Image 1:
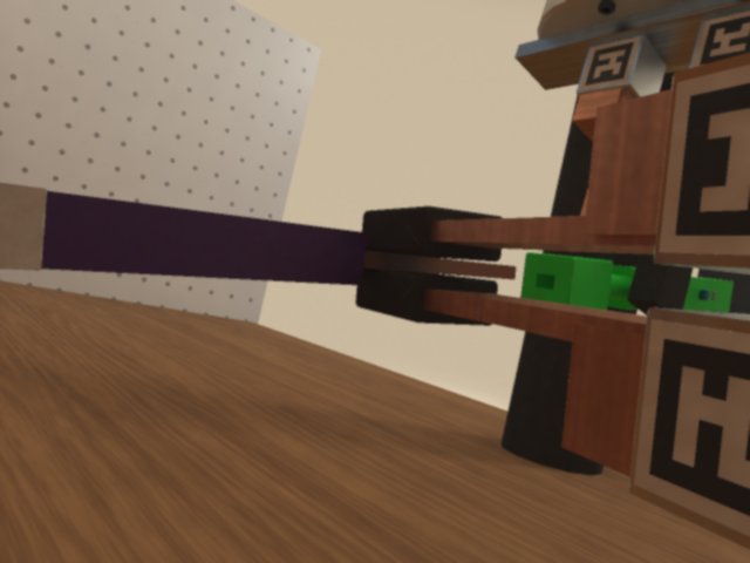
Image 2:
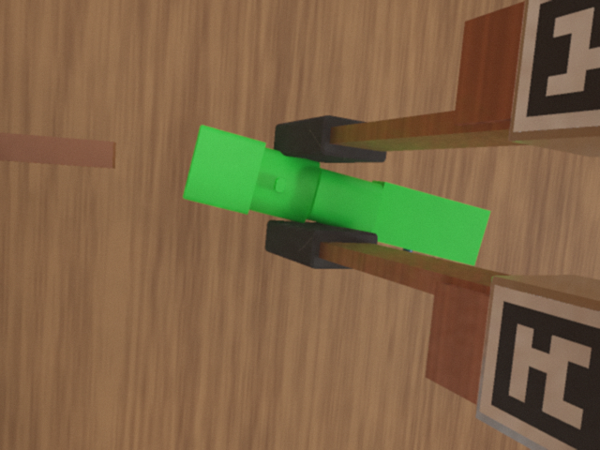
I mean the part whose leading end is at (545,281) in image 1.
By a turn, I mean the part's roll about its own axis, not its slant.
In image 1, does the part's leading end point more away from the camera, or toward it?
toward
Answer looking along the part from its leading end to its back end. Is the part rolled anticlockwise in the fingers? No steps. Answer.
no
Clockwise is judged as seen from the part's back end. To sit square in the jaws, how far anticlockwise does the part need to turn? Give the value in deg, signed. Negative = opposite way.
-2
